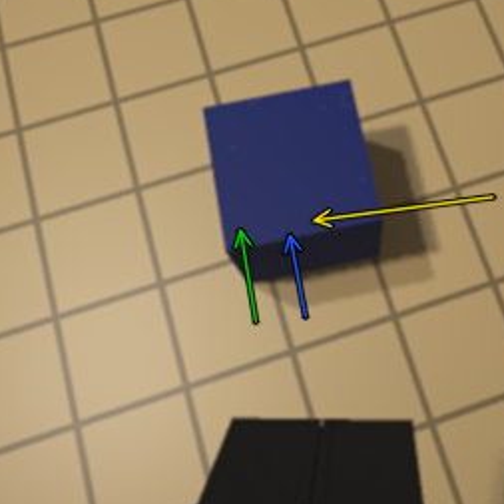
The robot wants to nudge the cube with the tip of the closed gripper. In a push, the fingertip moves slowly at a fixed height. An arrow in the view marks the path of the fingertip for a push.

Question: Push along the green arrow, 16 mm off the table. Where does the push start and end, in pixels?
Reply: From (255, 322) to (240, 230)

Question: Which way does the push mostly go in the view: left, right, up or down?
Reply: up

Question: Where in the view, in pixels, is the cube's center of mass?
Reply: (296, 186)

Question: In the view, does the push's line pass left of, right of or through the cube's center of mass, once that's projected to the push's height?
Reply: Left of it

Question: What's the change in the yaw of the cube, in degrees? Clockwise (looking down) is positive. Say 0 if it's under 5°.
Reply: 25
